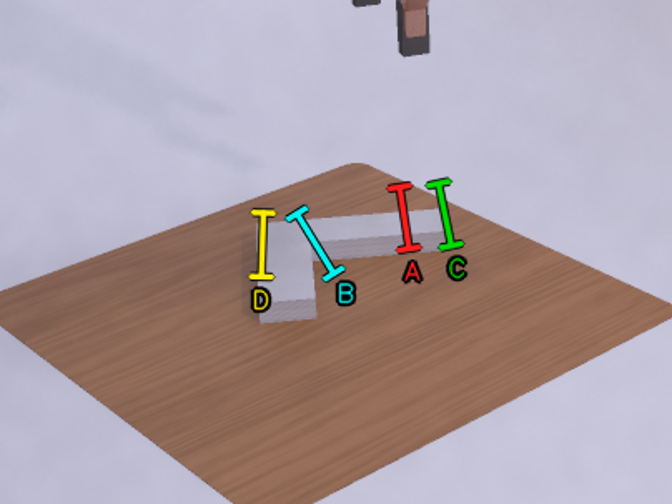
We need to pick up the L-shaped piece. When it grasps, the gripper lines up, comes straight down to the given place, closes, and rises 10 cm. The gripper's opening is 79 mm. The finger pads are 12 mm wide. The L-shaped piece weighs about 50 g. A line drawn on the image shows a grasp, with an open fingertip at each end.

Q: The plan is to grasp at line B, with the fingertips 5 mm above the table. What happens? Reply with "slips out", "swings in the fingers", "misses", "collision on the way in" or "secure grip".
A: secure grip
